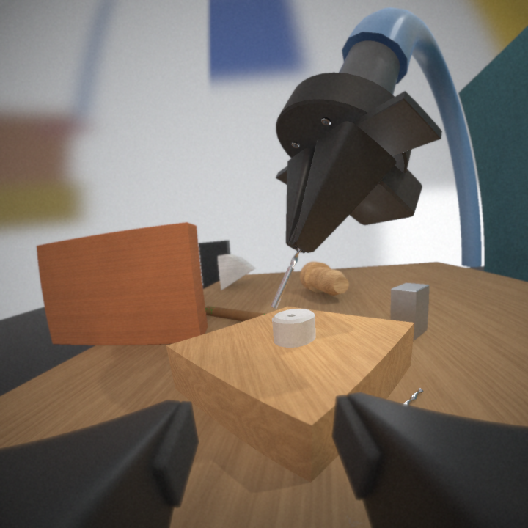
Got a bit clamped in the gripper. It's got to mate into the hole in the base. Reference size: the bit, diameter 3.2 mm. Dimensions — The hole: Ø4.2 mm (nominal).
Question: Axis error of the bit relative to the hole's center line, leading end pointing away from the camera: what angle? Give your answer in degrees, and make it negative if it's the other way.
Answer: -15

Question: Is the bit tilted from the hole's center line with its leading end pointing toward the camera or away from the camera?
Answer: toward

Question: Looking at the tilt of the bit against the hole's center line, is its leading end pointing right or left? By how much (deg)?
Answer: left, 28 deg

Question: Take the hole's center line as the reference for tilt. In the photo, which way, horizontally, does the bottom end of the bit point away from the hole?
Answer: Left
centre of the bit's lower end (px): (273, 308)
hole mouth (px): (291, 315)
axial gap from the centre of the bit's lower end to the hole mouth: 4.6 mm
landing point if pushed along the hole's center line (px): (273, 317)
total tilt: 32 deg
